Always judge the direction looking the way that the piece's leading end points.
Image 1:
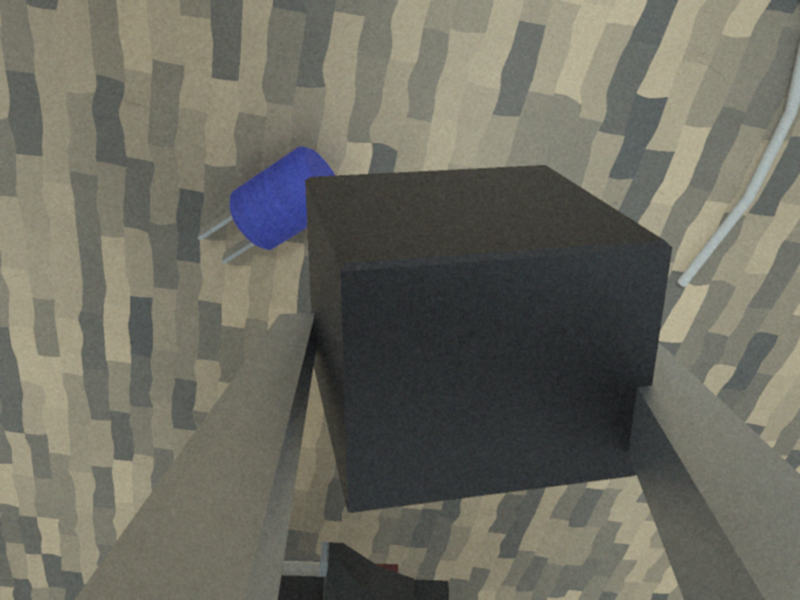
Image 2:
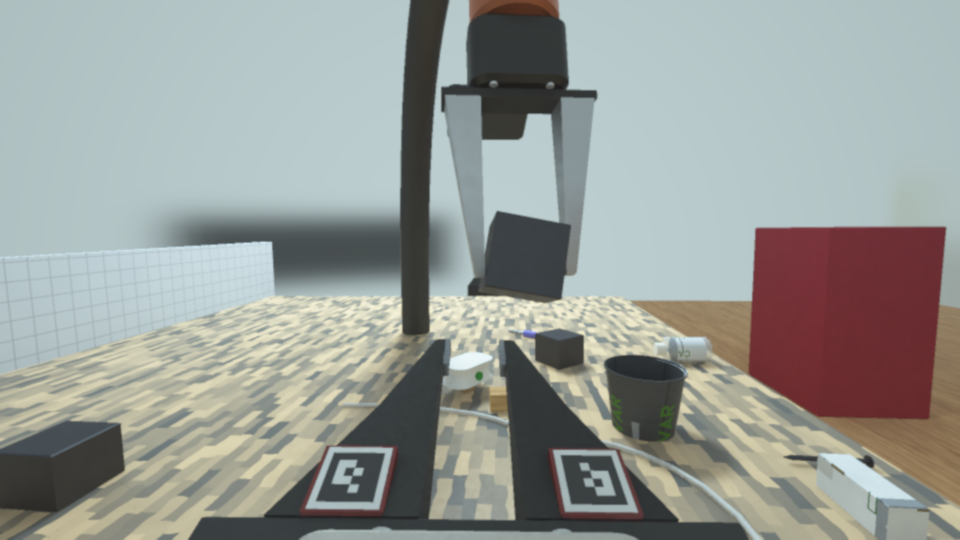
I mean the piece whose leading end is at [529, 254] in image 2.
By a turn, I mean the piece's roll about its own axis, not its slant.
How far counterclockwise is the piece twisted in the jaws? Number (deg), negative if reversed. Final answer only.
12

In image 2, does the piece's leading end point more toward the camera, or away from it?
Toward

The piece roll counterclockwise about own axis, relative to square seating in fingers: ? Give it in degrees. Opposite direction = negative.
12
